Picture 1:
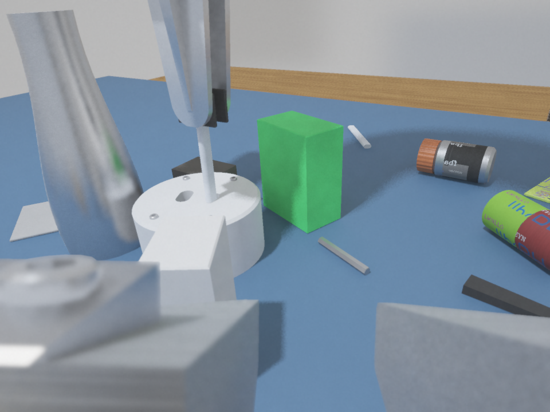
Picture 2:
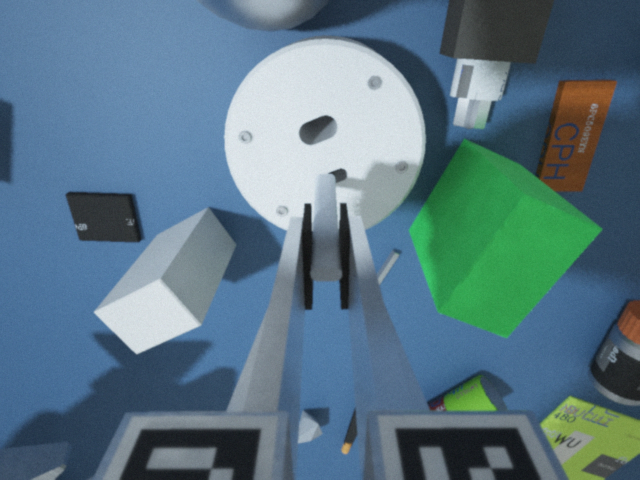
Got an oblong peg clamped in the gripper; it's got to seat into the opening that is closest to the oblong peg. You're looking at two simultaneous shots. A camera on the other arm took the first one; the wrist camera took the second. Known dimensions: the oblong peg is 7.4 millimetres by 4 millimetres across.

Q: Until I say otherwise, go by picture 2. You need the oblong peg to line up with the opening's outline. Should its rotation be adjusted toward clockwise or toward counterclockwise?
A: It should be adjusted toward counterclockwise.

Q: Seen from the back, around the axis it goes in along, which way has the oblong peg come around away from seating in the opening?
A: Clockwise

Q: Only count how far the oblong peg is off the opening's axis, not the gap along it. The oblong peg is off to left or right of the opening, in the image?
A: Left

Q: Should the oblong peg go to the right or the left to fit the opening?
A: It should go to the right.

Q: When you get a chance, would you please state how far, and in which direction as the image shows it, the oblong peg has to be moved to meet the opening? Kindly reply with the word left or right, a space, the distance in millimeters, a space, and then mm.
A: right 4.2 mm

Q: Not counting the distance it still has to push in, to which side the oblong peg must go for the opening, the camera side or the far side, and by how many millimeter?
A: To the camera side, 1.1 mm.

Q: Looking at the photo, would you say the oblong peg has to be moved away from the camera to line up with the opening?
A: No
